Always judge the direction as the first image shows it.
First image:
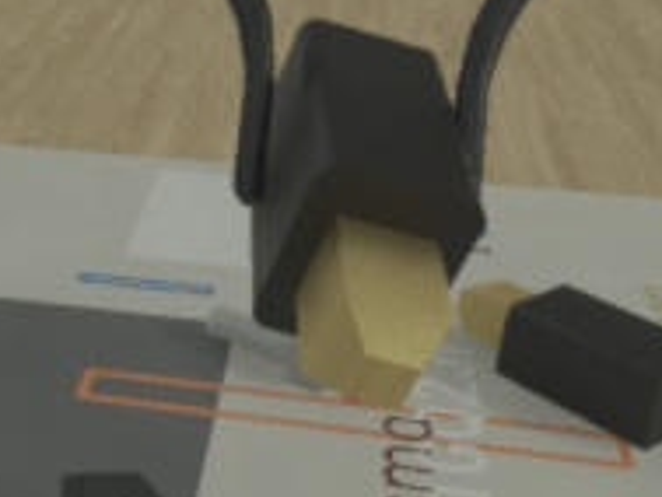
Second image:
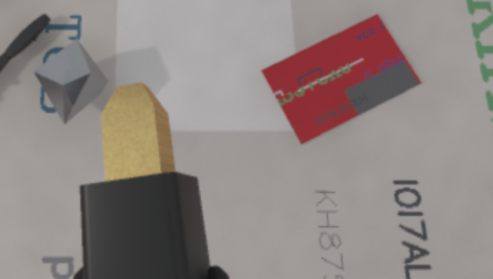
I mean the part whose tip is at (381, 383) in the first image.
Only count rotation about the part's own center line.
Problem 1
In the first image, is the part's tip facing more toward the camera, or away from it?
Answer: Toward

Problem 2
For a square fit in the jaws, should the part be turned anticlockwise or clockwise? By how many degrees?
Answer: Anticlockwise, 18°
